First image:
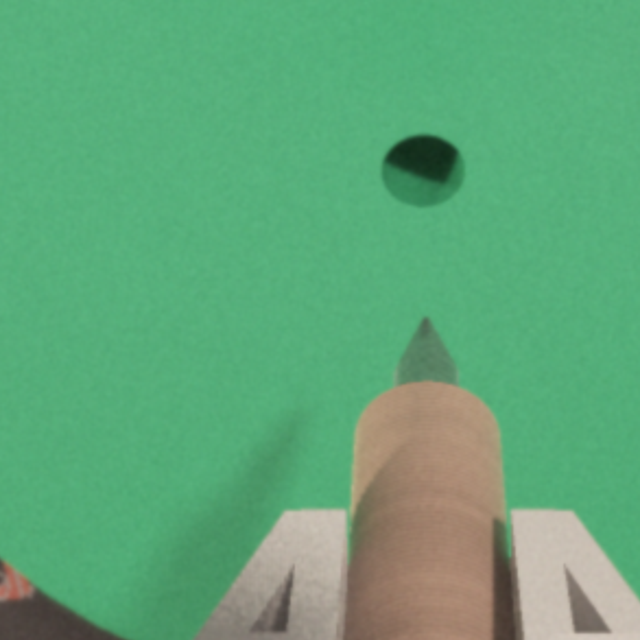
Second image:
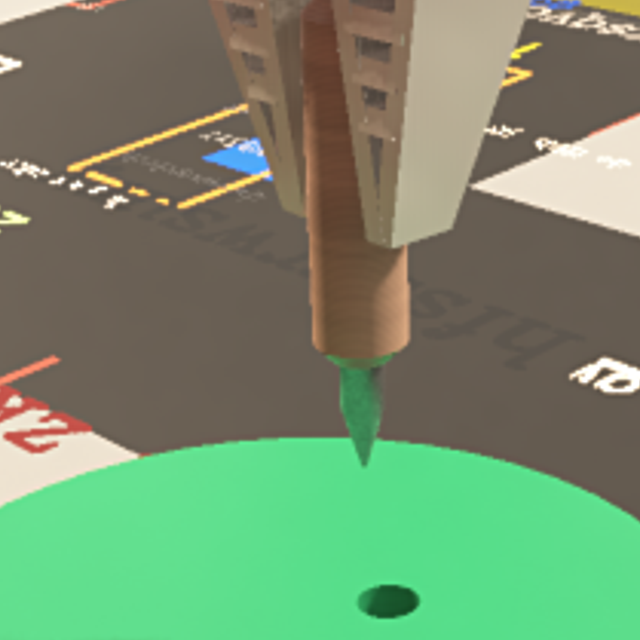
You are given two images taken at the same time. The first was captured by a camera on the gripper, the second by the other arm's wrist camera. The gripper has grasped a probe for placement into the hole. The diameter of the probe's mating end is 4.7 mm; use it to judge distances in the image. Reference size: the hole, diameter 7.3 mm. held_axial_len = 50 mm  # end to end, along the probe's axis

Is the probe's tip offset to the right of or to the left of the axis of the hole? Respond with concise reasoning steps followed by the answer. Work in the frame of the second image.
Tip at (364, 465), hole at (388, 601)
Gap along the axis ≈ 18.2 mm
Pushed straight in, it lands at (369, 608)
Its miss has a component of 18.8 px left
Scale that way ≈ 8.86 px/mm
Offset = 18.8 / 8.86 = 2.1 mm
So: left
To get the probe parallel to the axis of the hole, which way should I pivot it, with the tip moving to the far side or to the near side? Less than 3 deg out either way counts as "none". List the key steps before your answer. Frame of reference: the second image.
Tip at (364, 465)
30 mm back along its center line: (356, 195)
If it were straight, that would be at (354, 198)
The difference has a component of 3.6 px to the far side
At about 3.57 px/mm, that's 3.6 / 3.57 = 1.0 mm
Its tail end leans asin(1.0 / 30) = 2° that way, so its tip points to the near side
So: none
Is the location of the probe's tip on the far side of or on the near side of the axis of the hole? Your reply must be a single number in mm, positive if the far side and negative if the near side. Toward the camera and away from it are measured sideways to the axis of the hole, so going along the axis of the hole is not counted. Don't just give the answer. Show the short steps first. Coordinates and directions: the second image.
The second image: tip at (364, 465), hole at (388, 601)
The first image: tip at (425, 320), hole at (423, 171)
Let g be the gap along the axis, d the offset away from the second image's camera, and s the offset to the right in the second image
s ≈ -2.1 mm
In the second image it looks 14.8 mm out along the axis: 0.85 g + 0.53 d = 14.8
In the first image it looks 11.4 mm out along the axis: 0.51 g - 0.57 d - 0.65 s = 11.4
Solving: g = 18.2 mm, d = -1.3 mm
So: -1.3
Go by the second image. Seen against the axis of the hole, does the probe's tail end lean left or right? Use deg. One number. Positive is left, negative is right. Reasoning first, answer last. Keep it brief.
Tip at (364, 465)
30 mm back along its center line: (356, 195)
If it were straight, that would be at (354, 198)
The difference has a component of 2.7 px right
At about 10.04 px/mm, that's 2.7 / 10.04 = 0.3 mm
Its tail end leans asin(0.3 / 30) = 1° that way, so its tip points left
So: -1
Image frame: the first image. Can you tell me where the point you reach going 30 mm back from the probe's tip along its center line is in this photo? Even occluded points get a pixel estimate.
(429, 607)
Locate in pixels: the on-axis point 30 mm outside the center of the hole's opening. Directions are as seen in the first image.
(434, 391)
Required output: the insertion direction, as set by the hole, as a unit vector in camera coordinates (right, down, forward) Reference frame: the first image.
[0.01, -0.44, 0.90]
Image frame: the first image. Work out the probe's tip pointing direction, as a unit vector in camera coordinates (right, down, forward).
[0.03, -0.42, 0.91]
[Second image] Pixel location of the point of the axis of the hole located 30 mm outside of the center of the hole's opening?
(380, 359)
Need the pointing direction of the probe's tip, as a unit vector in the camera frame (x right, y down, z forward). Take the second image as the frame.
[0.07, 0.85, 0.52]
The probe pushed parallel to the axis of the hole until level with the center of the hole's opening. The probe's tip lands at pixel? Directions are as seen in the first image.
(420, 196)
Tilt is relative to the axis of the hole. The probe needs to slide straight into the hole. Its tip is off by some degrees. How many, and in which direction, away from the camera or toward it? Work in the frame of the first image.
2 degrees, away from the camera.
